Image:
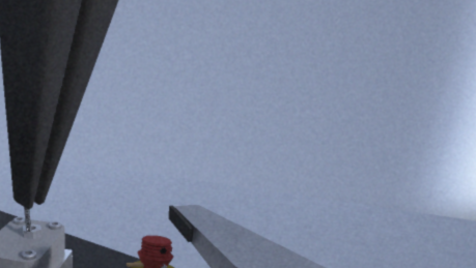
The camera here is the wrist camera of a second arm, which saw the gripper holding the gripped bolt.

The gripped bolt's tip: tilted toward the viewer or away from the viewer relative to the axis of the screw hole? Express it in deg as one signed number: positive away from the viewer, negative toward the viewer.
-5
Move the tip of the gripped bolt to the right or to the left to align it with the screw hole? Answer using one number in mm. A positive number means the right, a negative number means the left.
1.6
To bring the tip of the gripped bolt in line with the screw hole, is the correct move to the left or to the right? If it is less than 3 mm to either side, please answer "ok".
ok
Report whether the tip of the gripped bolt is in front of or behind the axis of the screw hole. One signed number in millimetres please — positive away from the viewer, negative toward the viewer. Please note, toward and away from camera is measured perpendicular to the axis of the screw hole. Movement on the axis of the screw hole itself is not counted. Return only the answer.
-4.8
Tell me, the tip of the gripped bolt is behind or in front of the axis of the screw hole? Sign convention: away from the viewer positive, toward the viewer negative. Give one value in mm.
-4.8
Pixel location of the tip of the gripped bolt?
(28, 231)
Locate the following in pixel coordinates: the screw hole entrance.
(31, 227)
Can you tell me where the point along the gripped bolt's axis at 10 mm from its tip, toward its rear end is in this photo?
(27, 212)
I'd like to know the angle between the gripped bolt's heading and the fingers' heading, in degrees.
19°
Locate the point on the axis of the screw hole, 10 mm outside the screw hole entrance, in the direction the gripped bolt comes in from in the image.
(31, 209)
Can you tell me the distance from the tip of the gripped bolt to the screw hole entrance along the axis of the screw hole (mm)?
0.3 mm
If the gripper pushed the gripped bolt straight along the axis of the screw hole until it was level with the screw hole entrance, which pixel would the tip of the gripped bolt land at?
(28, 231)
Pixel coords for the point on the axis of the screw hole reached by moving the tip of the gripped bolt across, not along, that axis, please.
(31, 227)
